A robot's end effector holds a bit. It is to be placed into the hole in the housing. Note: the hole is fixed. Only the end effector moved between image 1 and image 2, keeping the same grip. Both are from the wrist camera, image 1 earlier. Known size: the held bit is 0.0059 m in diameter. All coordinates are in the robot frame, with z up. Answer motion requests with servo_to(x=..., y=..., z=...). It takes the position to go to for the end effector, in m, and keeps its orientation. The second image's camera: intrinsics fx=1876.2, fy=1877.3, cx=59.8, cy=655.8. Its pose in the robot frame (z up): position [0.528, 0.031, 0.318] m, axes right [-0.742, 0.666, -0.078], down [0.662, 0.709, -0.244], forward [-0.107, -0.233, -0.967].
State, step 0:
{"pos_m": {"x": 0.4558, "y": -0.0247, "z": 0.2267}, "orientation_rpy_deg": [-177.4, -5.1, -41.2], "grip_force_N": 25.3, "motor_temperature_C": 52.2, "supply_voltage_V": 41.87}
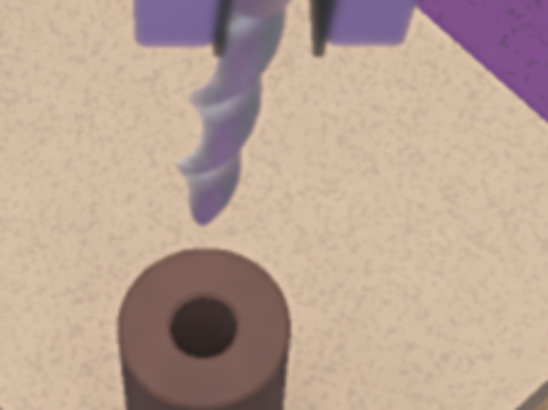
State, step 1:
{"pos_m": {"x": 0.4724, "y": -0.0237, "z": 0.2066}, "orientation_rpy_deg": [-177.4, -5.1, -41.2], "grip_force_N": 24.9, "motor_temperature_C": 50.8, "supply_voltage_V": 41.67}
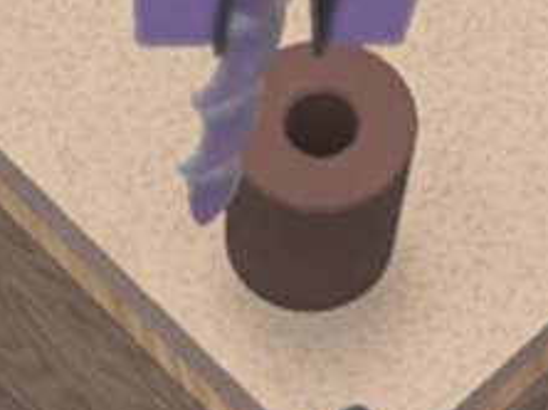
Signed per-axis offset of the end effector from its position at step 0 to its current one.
{"x": 0.0166, "y": 0.0010, "z": -0.0201}
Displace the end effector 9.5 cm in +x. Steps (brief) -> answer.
Now at {"x": 0.4724, "y": -0.0237, "z": 0.2066}
Move by {"x": 0.0950, "y": 0.0000, "z": 0.0000}
x: 0.4724 + 0.0950 = 0.5674
y: -0.0237 + 0.0000 = -0.0237
z: 0.2066 + 0.0000 = 0.2066
=> servo_to(x=0.5674, y=-0.0237, z=0.2066)
